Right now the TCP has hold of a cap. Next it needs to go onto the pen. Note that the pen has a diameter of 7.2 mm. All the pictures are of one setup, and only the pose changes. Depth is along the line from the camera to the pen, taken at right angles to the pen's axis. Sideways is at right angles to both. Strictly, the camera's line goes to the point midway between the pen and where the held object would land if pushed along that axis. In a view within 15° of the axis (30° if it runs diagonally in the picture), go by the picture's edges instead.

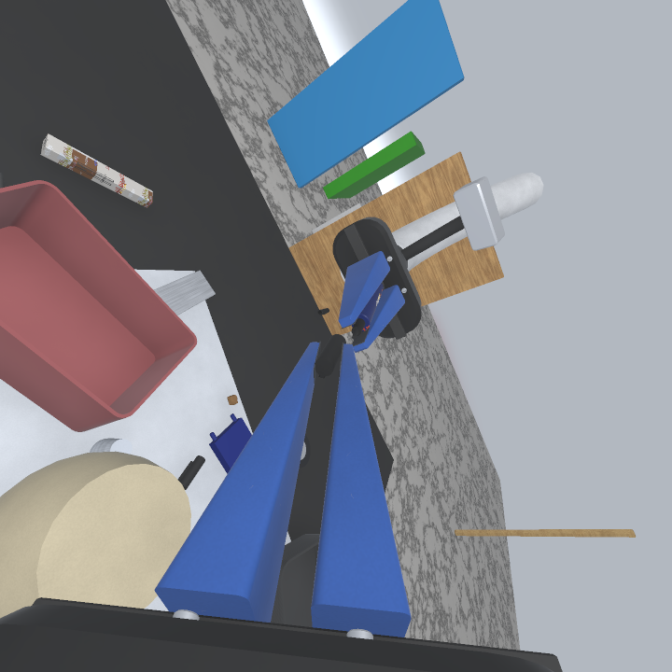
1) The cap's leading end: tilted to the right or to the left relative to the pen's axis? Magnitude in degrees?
0.0°
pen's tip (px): (353, 337)
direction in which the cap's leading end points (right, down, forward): [0.23, -0.40, 0.88]

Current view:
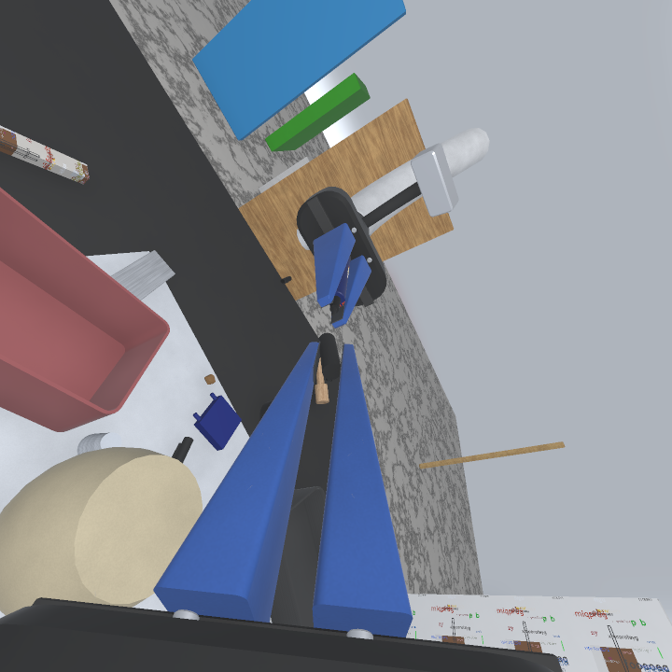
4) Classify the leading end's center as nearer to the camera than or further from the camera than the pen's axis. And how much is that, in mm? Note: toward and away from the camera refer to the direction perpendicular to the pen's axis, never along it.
further, 1.2 mm
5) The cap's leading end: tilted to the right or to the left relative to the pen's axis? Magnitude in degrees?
left, 10.4°
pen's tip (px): (333, 315)
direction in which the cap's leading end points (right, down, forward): [-0.11, -0.50, 0.86]
